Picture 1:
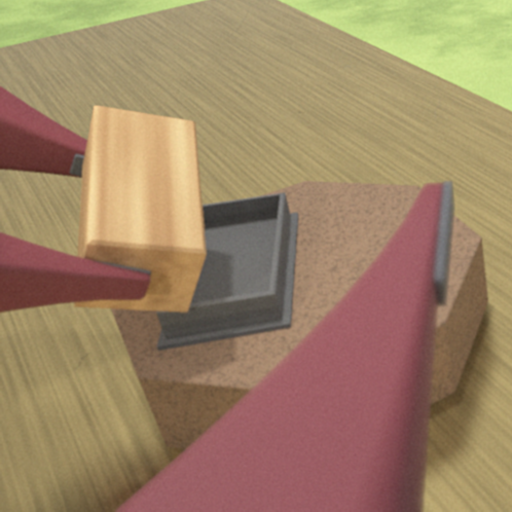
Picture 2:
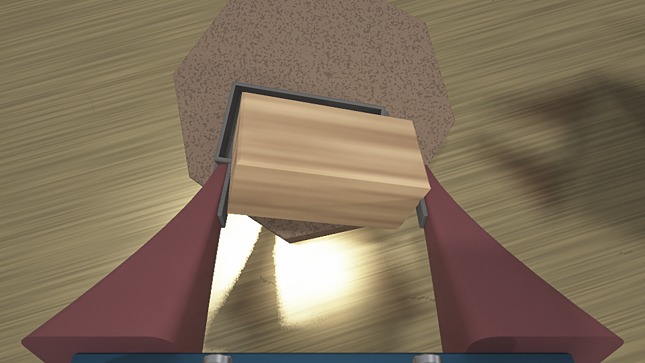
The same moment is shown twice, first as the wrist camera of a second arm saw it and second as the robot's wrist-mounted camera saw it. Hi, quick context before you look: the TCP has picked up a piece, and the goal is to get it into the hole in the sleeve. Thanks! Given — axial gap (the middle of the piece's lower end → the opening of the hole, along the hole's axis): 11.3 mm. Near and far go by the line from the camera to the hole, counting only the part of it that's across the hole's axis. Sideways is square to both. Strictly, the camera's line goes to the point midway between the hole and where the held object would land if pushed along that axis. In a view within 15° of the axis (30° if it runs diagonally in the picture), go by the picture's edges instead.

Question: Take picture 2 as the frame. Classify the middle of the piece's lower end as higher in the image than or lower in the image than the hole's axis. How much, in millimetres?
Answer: 20.9 mm lower

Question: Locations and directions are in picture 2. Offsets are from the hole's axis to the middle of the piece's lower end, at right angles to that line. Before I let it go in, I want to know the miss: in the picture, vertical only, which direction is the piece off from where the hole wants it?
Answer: Down

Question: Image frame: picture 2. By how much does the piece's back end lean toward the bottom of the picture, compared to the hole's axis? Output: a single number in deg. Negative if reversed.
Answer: -25

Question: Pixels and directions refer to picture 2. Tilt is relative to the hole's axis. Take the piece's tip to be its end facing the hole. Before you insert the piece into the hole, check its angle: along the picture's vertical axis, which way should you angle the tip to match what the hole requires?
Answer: Up

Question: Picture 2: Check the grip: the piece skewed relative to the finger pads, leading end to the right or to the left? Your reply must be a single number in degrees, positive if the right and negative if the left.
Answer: -16

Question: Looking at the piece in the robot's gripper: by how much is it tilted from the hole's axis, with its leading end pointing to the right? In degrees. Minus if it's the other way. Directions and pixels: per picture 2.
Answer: -16

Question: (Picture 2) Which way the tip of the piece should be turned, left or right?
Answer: It should be turned to the right.

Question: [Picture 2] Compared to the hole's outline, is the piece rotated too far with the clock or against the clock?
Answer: against

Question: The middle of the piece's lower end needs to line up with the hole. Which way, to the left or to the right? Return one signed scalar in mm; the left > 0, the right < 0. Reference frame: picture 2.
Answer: 4.5

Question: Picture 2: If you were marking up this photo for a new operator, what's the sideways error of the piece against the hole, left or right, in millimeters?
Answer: Right, 4.5 mm
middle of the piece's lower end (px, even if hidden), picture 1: [132, 238]
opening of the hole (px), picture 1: [227, 245]
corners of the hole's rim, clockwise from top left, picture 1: [192, 207], [280, 194], [269, 290], [162, 308]
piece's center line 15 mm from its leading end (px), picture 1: [142, 195]
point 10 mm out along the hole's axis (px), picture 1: [217, 214]
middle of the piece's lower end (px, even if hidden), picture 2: [313, 188]
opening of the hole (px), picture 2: [301, 132]
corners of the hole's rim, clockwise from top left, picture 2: [235, 84], [381, 109], [370, 183], [218, 156]
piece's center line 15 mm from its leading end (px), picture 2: [328, 155]
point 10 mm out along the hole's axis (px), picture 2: [299, 122]
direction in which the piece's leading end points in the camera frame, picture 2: [-0.27, 0.59, 0.76]
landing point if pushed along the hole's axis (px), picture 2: [314, 195]
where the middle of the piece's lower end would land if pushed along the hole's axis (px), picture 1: [145, 274]

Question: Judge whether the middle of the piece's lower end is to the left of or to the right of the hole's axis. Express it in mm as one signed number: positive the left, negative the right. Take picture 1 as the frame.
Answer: 21.3
